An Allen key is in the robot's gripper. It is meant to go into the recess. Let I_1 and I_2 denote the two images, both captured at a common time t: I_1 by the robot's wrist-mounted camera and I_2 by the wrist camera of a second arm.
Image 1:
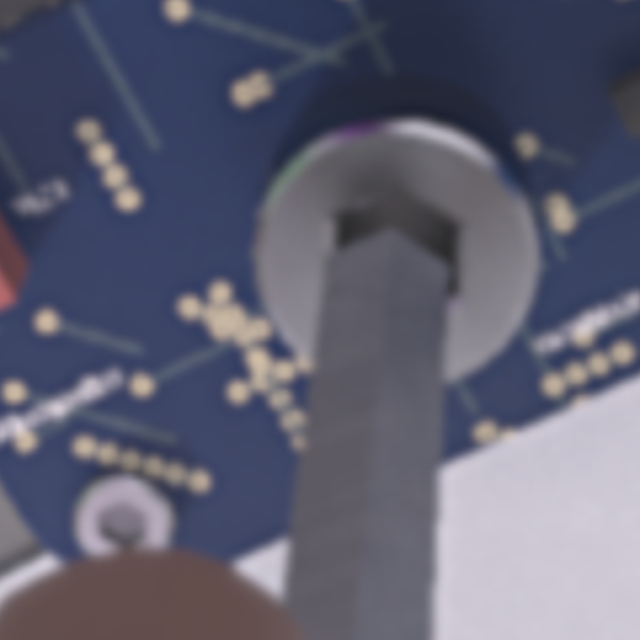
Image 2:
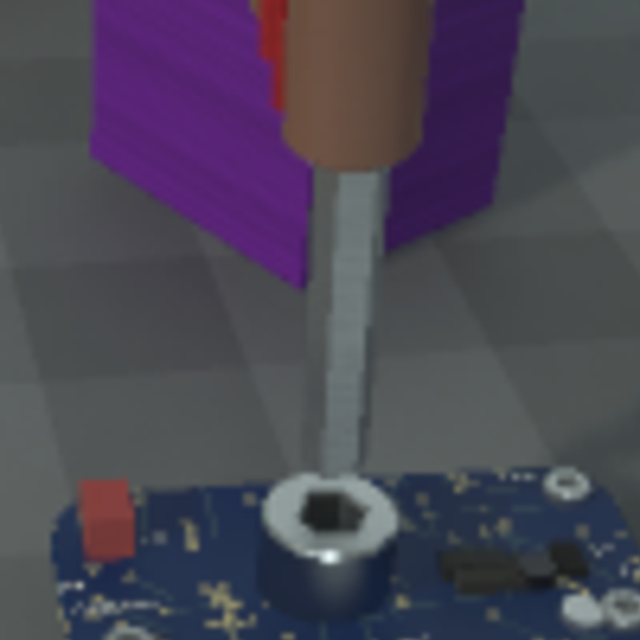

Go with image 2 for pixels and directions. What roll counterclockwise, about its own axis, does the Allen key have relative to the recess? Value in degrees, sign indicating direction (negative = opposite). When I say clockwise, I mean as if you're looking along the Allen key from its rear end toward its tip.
-3

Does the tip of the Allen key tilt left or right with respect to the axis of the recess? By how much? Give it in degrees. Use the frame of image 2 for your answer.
right, 2°

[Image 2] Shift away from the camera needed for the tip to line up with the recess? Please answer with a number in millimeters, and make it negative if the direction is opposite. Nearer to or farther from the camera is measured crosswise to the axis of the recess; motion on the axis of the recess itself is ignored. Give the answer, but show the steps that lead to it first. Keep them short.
Image 2: tip at (334, 461), recess at (330, 512)
Image 1: tip at (385, 289), recess at (396, 261)
Let g be the gap along the axis, d the offset away from image 2's camera, and s the offset to the right in image 2
s ≈ -0.3 mm
In image 2 it looks 5.0 mm out along the axis: 0.79 g + 0.62 d = 5.0
In image 1 it looks 1.3 mm out along the axis: 0.33 g - 0.92 d - 0.23 s = 1.3
Solving: g = 5.8 mm, d = 0.7 mm
Answer: -0.7

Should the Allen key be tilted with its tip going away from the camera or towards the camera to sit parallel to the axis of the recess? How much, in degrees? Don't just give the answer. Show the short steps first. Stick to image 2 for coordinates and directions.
If it were straight, the Allen key would be seen about 53° from end-on
It's seen about 47° from end-on
Its rear end leans 53 - 47 = 6° towards the camera, so its tip points away from the camera
Answer: towards, 6°
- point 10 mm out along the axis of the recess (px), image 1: (392, 334)
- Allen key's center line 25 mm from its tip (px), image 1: (360, 570)
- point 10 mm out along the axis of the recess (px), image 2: (340, 431)
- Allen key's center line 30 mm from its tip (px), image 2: (348, 212)
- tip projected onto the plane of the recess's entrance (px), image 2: (328, 507)
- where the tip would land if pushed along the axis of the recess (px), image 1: (387, 248)
